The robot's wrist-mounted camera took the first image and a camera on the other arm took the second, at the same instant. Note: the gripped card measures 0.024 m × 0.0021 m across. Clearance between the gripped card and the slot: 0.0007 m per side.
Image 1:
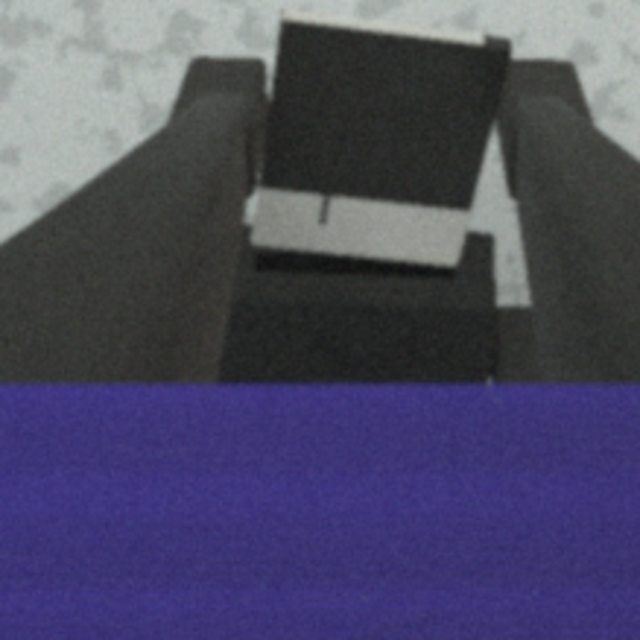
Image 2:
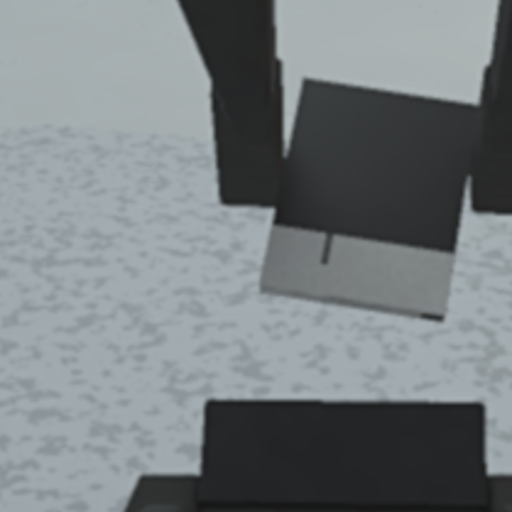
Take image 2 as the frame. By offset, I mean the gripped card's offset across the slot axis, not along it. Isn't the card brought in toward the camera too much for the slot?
Yes
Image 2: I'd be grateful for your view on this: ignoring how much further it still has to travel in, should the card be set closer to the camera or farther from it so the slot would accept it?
farther
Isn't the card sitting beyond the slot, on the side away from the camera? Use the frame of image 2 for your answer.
No
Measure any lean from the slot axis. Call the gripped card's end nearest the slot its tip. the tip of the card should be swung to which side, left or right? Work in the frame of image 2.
right
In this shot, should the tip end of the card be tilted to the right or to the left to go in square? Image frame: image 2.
It should be tilted to the right.
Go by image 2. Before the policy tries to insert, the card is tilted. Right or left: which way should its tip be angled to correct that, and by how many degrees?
Right, 8.3 degrees
